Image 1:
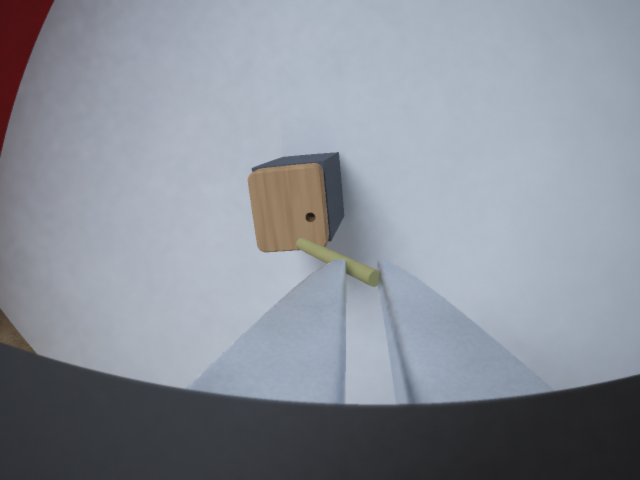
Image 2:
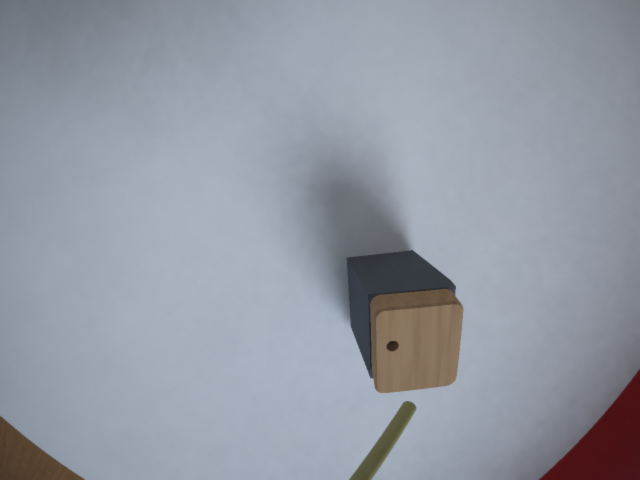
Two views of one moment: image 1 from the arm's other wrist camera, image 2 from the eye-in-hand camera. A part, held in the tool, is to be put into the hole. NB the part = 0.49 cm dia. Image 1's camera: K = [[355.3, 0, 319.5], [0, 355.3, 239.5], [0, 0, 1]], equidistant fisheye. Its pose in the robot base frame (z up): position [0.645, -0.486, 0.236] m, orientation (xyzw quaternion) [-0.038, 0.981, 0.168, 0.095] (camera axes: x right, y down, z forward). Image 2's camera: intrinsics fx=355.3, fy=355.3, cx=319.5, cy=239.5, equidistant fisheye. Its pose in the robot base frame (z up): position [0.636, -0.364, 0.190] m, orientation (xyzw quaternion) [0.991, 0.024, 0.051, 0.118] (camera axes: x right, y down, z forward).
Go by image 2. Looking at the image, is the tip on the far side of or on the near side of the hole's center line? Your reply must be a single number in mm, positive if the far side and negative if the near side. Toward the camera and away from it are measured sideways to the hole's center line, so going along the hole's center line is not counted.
-1

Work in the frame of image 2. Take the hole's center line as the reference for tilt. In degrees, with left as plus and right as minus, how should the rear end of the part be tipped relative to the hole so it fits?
-32°

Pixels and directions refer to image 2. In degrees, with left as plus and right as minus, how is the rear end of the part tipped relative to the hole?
+32°
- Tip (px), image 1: [301, 243]
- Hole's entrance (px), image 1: [310, 217]
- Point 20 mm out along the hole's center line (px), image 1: [306, 228]
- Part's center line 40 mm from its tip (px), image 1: [358, 270]
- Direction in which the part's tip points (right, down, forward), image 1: [-0.47, -0.20, 0.86]
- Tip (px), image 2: [409, 406]
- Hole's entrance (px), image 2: [392, 346]
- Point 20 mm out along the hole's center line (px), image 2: [400, 374]
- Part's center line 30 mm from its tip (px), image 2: [363, 475]
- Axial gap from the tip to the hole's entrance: 39 mm
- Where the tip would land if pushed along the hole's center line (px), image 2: [392, 344]
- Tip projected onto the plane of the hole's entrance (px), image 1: [310, 218]
